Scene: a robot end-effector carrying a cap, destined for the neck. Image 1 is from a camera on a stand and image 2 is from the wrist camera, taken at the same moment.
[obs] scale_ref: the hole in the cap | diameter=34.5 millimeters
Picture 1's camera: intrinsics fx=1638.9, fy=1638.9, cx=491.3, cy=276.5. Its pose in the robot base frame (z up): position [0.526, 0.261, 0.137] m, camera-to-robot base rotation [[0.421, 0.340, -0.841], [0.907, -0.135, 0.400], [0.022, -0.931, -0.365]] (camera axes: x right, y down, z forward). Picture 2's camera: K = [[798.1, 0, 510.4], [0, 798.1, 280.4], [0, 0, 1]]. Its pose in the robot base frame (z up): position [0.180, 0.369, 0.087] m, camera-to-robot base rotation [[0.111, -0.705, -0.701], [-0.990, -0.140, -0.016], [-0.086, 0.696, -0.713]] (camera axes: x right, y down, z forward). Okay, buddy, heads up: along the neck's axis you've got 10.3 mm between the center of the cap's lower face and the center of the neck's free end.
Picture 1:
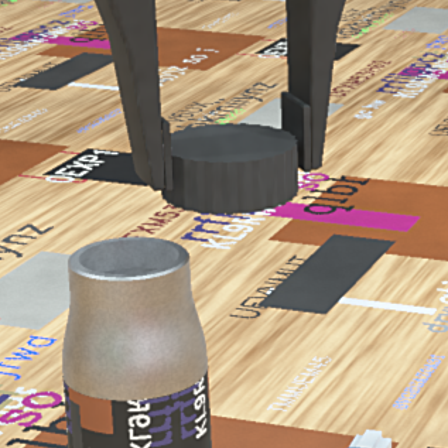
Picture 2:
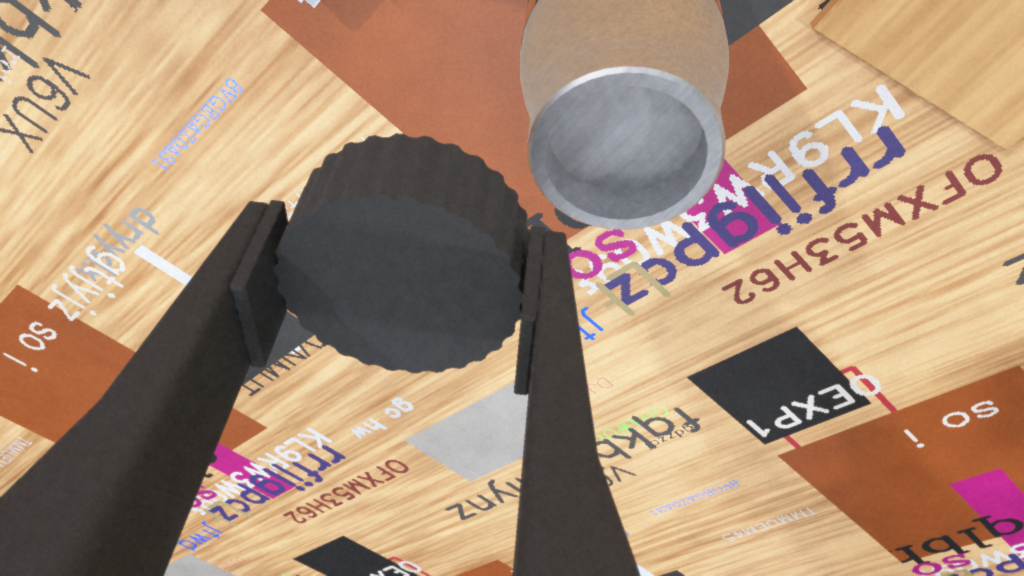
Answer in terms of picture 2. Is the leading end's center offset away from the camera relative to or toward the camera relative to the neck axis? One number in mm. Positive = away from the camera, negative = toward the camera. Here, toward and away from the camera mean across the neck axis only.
13

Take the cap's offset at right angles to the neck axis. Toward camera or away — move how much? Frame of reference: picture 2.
13 mm toward the camera.

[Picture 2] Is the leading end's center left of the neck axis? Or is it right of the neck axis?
left

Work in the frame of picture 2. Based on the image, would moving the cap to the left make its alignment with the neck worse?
Yes

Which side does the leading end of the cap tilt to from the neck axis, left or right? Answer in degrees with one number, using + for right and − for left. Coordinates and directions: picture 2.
0
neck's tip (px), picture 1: (128, 256)
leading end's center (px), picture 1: (230, 192)
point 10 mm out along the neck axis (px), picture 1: (126, 222)
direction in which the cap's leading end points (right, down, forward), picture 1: [-0.02, 0.93, 0.36]
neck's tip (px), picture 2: (624, 157)
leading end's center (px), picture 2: (415, 230)
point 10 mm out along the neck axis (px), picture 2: (625, 194)
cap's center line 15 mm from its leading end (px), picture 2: (399, 293)
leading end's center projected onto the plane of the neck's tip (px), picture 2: (425, 193)
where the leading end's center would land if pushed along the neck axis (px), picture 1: (231, 226)
